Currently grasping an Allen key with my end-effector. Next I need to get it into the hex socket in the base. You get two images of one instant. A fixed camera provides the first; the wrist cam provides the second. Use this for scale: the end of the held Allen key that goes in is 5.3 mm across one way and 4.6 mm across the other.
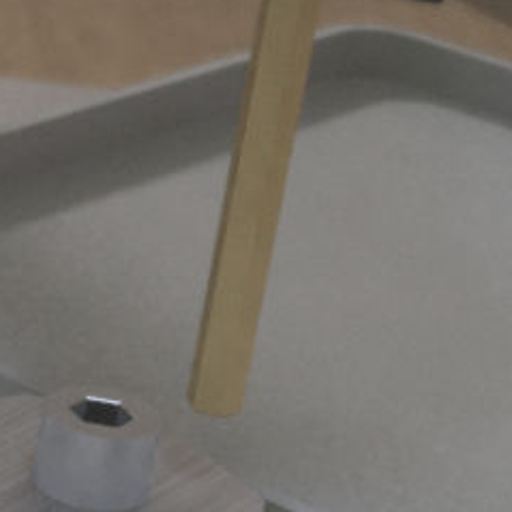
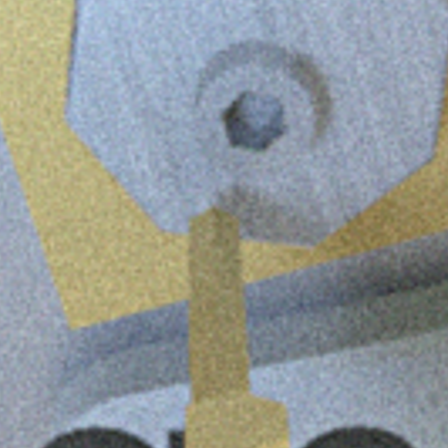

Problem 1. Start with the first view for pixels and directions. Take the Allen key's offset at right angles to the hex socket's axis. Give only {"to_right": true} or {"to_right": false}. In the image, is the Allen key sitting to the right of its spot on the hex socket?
{"to_right": true}
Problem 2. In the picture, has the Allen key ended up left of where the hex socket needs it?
No
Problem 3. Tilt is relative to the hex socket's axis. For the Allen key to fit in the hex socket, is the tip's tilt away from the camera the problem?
No
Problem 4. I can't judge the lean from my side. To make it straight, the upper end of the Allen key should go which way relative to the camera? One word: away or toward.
toward
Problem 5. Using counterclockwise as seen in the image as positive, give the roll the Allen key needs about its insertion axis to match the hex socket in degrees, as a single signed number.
16
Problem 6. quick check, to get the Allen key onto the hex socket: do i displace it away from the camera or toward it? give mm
toward the camera, 5.0 mm
